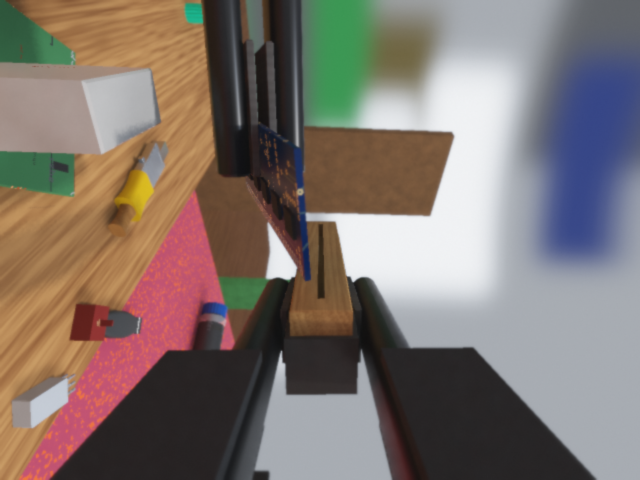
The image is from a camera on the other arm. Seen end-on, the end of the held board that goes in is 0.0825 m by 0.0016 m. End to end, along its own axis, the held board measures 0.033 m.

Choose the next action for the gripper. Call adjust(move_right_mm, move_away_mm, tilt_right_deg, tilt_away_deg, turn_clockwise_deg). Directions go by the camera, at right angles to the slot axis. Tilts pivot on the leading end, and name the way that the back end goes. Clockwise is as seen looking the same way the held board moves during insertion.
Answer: adjust(18.0, 5.2, 3, 10, 20)
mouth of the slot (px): [320, 250]
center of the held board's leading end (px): [270, 222]
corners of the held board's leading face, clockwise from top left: [247, 189], [251, 189], [308, 276], [302, 278]
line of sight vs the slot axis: 72°
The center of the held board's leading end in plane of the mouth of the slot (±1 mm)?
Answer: no
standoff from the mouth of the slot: 12.6 mm
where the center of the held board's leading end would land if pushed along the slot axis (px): [272, 256]
